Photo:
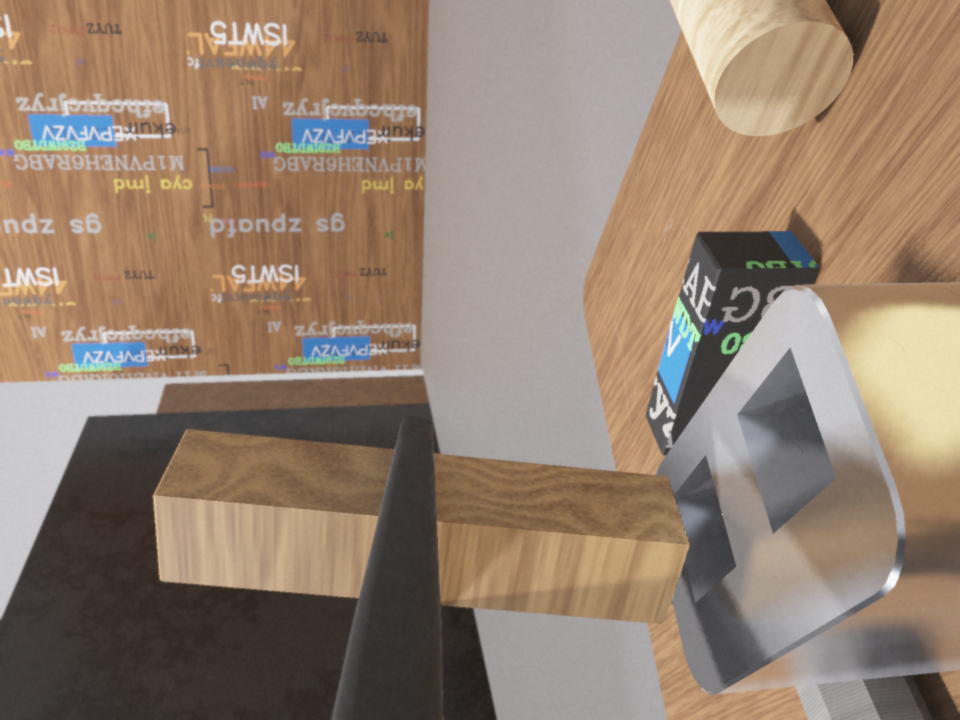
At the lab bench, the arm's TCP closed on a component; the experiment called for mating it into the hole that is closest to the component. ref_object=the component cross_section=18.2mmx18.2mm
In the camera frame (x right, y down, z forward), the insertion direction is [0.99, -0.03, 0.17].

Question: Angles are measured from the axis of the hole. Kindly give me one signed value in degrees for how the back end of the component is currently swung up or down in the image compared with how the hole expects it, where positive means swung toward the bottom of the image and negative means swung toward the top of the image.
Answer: -9°
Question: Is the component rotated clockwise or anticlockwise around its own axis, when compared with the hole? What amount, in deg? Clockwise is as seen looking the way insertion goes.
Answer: Anticlockwise, 28°
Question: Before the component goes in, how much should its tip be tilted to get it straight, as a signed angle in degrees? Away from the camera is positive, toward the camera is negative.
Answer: +4°
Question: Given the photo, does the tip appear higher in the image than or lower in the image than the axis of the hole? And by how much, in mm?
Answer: Lower, 2.8 mm
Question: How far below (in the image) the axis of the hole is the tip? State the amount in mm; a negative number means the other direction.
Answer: 2.8
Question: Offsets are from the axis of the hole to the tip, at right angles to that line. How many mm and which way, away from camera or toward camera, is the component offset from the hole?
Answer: 4.5 mm away from the camera.
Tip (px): (666, 548)
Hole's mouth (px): (700, 530)
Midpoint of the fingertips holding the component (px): (409, 492)
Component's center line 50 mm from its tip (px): (383, 522)
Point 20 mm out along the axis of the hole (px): (589, 537)
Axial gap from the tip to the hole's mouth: 4.7 mm
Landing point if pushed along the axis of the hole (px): (692, 546)
